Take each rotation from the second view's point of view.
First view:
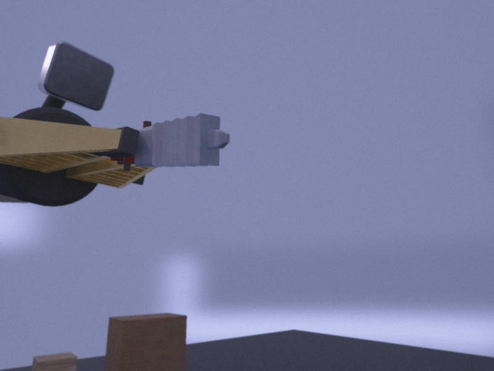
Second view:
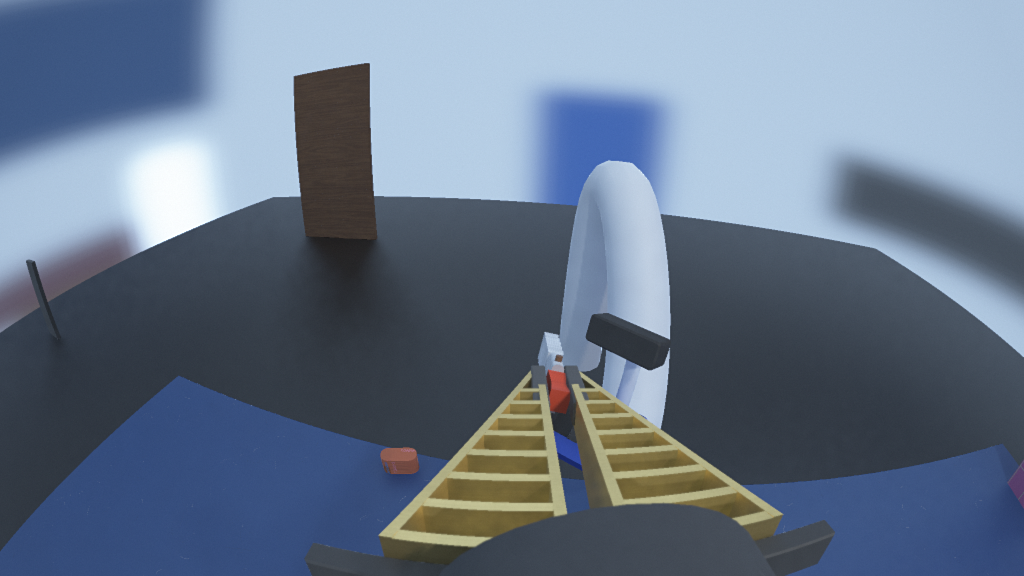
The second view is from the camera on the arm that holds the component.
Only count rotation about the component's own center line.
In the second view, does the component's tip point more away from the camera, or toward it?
away
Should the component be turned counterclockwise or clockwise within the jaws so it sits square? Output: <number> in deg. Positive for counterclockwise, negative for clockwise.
+12.0
